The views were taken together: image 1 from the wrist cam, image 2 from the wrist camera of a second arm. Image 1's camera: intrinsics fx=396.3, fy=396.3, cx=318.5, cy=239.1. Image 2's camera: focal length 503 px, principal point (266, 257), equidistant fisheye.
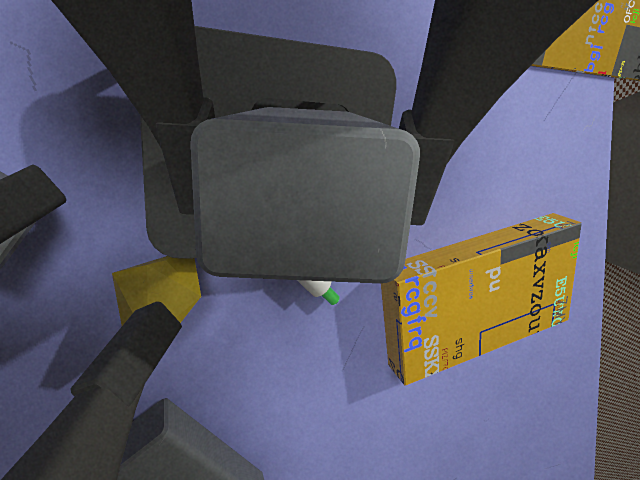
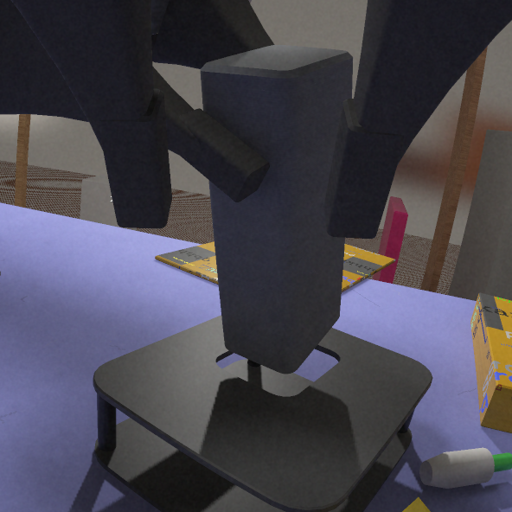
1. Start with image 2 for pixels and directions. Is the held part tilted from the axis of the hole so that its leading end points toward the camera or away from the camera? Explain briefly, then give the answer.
If it were straight, the held part would be seen about 65° from end-on
It's seen about 49° from end-on
Its back end leans 65 - 49 = 16° toward the camera, so its leading end points away from the camera
Answer: away

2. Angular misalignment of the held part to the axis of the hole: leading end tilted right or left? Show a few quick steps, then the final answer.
Leading end at (284, 332)
50 mm back along its center line: (282, 161)
If it were straight, that would be at (316, 150)
The difference has a component of 29.9 px left
At about 4.24 px/mm, that's 29.9 / 4.24 = 7.1 mm
Its back end leans asin(7.1 / 50) = 8° that way, so its leading end points right
Answer: right

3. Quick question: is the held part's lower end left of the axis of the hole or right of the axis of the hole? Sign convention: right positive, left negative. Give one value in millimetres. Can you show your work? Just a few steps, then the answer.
Leading end at (284, 332), hole at (280, 359)
Gap along the axis ≈ 9.0 mm
Pushed straight in, it lands at (278, 360)
Its miss has a component of 1.7 px left
Scale that way ≈ 3.52 px/mm
Offset = 1.7 / 3.52 = 0.5 mm
Answer: -0.5

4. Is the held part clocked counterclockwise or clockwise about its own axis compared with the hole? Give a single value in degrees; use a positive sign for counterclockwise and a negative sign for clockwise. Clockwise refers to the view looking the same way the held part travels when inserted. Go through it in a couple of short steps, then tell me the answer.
Across its leading end, its midline runs from (254, 320) to (315, 344)
Matched to the hole, that would run from (255, 320) to (314, 345)
So it's rolled about 2° counterclockwise
Answer: 2

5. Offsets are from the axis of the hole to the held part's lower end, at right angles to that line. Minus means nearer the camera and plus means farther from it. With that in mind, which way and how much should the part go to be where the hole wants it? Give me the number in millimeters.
+0.9 mm

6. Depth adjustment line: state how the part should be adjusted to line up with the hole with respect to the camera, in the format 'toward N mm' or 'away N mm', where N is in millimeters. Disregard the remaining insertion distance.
away 0.9 mm

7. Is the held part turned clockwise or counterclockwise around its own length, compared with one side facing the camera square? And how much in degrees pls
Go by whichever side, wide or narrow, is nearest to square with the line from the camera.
31 degrees clockwise
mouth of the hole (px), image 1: (301, 142)
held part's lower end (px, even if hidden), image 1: (306, 146)
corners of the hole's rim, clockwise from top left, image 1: (251, 96), (352, 105), (344, 182), (248, 180)
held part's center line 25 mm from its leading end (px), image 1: (306, 157)
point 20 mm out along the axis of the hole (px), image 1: (322, 151)
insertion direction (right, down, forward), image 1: [-0.33, -0.34, 0.88]
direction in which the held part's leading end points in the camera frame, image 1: [-0.02, -0.34, 0.94]
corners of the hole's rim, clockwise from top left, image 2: (207, 361), (274, 326), (346, 356), (288, 401)
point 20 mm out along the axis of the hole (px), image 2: (292, 295)
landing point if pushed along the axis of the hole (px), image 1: (298, 142)
